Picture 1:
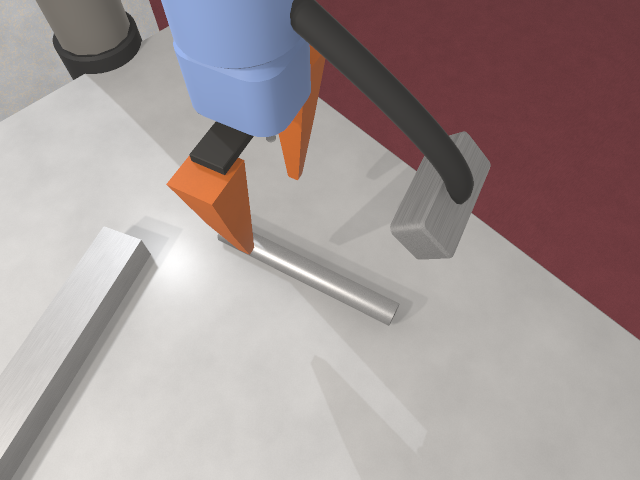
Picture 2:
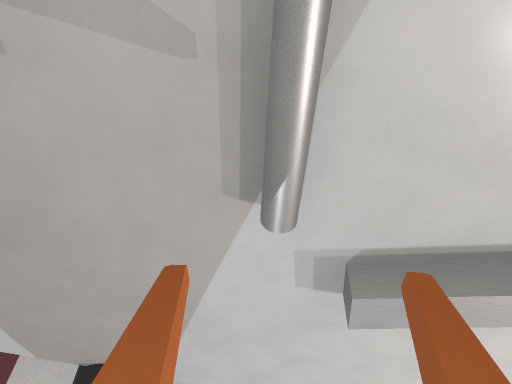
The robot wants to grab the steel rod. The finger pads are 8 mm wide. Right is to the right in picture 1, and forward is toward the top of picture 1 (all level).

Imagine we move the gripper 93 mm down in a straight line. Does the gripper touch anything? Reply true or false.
true
